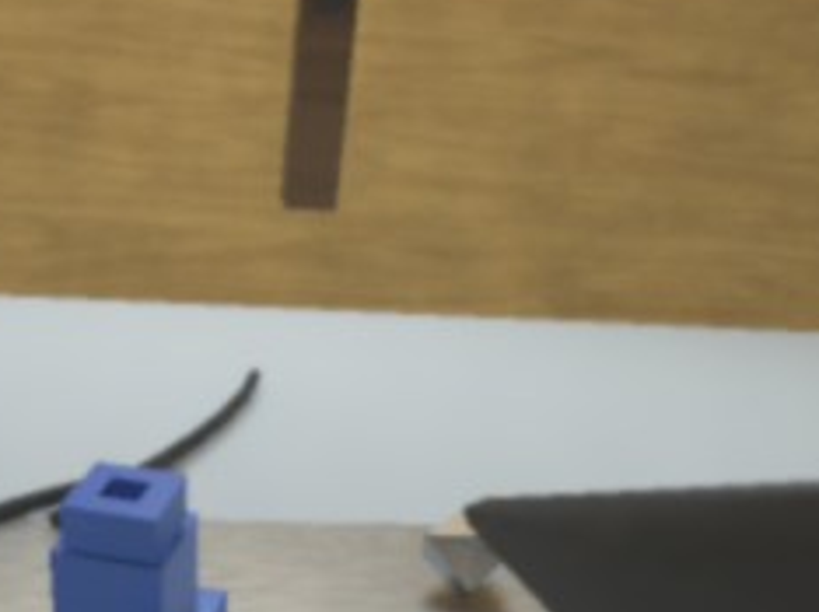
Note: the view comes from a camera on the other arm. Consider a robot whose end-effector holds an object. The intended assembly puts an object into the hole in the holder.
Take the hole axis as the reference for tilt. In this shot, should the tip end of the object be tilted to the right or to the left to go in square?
It should be tilted to the right.

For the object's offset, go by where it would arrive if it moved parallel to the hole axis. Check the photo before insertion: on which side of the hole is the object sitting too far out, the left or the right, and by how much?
The right, 32 mm

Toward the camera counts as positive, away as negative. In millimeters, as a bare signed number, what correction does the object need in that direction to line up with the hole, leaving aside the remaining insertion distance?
-11
